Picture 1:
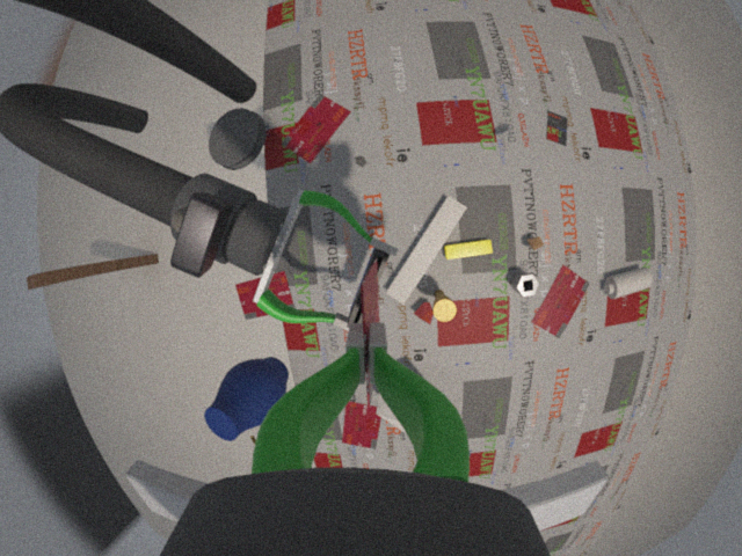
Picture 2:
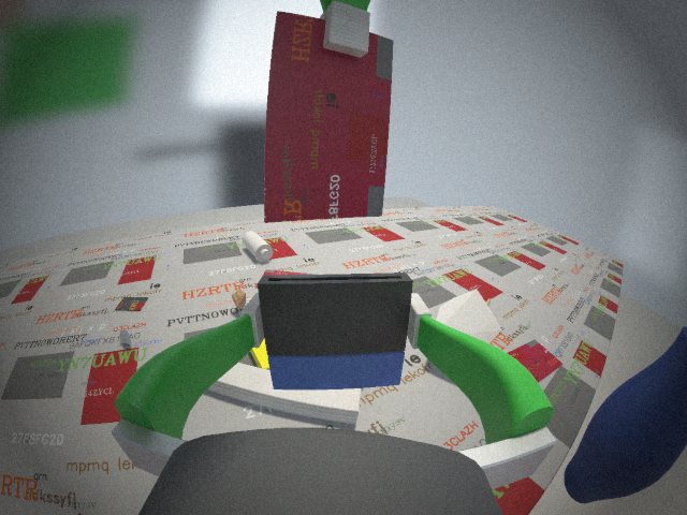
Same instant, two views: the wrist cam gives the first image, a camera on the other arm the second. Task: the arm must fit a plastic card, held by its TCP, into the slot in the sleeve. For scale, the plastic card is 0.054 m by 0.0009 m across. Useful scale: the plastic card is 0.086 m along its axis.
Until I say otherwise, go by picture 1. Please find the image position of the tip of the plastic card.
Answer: (378, 299)
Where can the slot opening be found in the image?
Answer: (367, 291)
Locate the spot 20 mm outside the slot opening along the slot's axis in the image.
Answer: (367, 297)
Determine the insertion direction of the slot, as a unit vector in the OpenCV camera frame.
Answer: [-0.01, -0.16, 0.99]
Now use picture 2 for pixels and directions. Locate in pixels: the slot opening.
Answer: (335, 278)
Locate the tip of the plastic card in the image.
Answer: (328, 218)
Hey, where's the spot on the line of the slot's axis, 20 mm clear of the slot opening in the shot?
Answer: (335, 231)
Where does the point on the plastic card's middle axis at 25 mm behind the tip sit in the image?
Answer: (331, 158)
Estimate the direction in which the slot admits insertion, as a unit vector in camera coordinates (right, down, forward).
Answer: [0.00, 0.96, 0.27]
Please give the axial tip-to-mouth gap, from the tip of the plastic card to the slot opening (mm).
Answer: 24
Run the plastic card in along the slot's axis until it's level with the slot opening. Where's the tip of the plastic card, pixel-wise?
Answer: (329, 273)
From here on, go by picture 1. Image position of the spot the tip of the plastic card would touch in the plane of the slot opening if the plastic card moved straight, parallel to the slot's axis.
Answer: (376, 291)
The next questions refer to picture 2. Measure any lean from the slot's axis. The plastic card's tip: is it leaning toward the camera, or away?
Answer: away
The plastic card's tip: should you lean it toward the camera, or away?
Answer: toward
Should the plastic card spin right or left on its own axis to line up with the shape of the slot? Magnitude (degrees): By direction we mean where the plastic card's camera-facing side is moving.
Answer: 24 degrees left
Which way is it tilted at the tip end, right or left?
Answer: left
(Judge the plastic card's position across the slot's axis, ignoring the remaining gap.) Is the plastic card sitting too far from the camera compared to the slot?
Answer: Yes
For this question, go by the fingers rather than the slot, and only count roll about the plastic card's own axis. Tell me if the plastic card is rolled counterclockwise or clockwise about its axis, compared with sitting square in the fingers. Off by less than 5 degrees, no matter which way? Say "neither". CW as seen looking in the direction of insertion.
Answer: neither
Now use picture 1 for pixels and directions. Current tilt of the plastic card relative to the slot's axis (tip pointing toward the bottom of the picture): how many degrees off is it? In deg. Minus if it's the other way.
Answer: -1
